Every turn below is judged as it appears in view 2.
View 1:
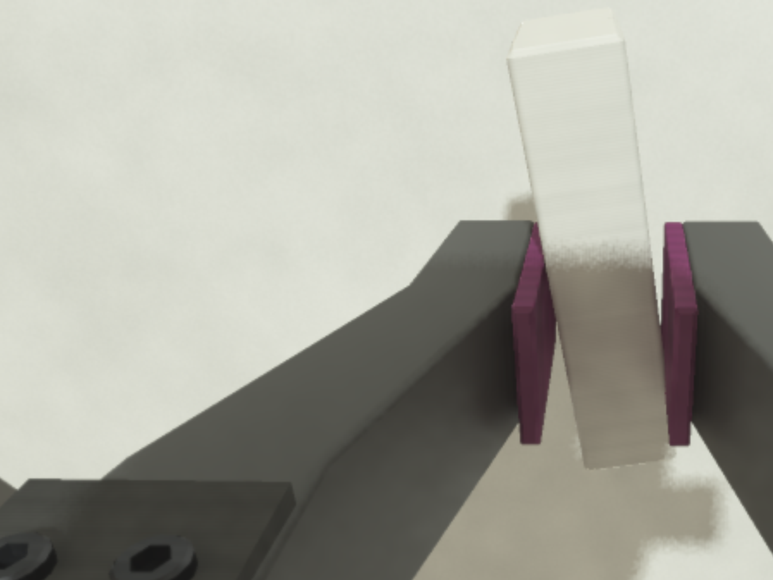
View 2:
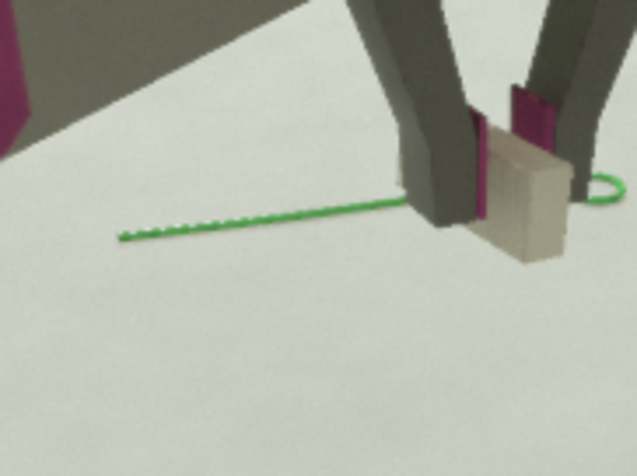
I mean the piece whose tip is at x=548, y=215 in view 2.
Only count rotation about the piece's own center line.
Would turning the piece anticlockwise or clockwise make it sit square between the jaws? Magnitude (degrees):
3.2° anticlockwise
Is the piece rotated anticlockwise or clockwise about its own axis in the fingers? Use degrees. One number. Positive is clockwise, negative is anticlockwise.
+3.2
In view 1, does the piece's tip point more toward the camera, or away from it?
Away
